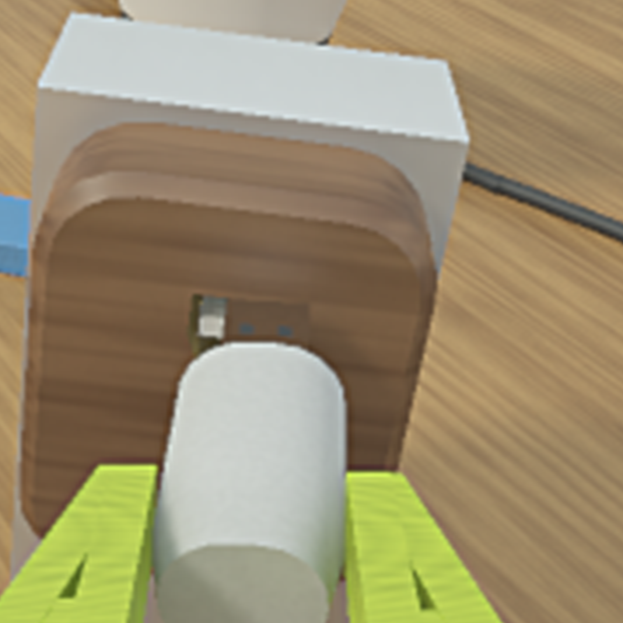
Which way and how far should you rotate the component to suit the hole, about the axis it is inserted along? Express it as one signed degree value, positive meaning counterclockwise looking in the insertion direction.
-6°
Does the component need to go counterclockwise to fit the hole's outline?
No
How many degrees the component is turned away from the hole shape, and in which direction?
6° counterclockwise
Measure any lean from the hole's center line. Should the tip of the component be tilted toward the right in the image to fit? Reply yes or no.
no
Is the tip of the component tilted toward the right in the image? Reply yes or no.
yes
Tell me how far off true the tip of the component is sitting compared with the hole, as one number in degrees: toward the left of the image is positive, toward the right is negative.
-2°
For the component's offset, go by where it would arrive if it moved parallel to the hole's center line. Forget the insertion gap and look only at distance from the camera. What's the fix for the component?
Move it away from the camera.
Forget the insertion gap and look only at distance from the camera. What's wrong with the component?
Too close to the camera.
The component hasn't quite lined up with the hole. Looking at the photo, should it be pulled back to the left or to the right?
It should be pulled back to the left.
